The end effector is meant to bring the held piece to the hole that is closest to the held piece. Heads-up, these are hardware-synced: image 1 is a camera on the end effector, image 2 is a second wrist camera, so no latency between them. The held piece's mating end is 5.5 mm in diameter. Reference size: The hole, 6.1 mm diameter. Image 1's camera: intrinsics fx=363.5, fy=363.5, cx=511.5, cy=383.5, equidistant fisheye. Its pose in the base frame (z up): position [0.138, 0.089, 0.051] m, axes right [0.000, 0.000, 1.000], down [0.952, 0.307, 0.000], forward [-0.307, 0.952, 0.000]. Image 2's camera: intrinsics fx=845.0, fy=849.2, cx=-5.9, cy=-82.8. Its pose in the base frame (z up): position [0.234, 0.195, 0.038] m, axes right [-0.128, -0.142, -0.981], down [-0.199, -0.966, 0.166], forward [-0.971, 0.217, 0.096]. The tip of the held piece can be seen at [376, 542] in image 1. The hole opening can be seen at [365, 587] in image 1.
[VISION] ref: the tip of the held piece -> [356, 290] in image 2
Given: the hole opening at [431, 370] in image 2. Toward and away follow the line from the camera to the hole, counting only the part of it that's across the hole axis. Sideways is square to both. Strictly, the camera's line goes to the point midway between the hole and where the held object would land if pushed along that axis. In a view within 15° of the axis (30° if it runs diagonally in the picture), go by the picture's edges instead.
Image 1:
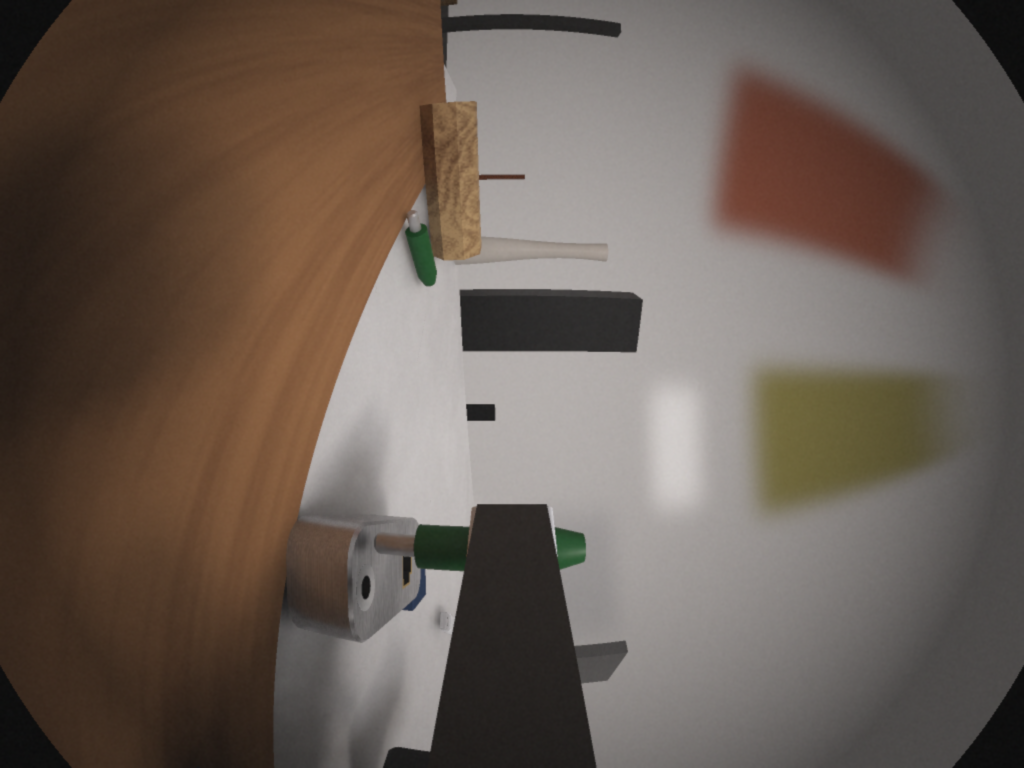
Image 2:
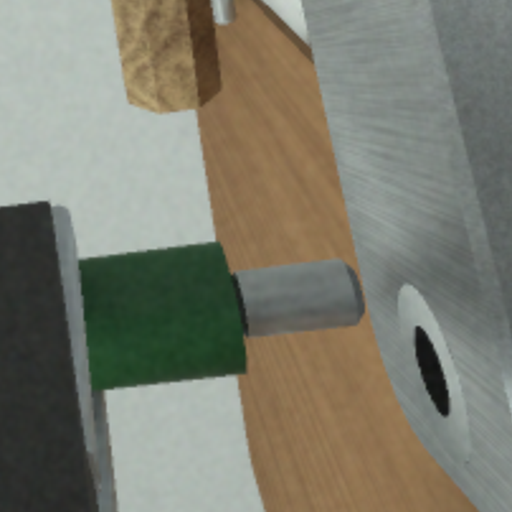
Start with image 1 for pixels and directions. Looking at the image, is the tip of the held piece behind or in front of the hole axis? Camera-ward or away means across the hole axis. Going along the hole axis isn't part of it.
Behind
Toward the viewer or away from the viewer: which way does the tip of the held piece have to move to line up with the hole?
Toward
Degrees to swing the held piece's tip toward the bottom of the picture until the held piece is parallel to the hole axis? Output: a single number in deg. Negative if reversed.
0
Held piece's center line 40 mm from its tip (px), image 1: [543, 549]
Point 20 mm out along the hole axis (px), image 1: [448, 596]
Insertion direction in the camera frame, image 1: [-1.00, 0.00, 0.00]
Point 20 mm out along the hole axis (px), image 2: [164, 400]
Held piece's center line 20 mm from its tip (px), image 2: [132, 317]
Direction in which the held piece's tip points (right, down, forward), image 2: [0.98, -0.17, -0.10]
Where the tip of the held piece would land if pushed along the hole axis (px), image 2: [374, 288]
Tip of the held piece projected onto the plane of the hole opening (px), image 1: [370, 541]
